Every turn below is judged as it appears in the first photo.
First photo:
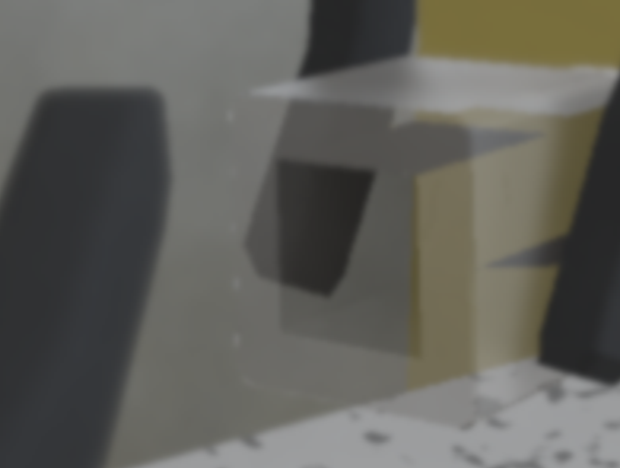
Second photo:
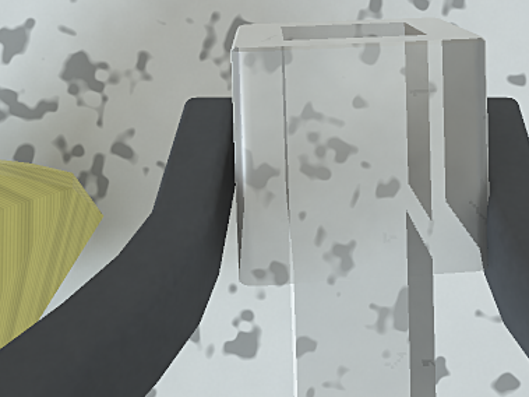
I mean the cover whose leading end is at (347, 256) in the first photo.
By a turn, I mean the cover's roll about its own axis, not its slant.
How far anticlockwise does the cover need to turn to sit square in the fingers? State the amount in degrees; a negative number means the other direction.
-6

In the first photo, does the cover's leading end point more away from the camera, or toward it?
Toward
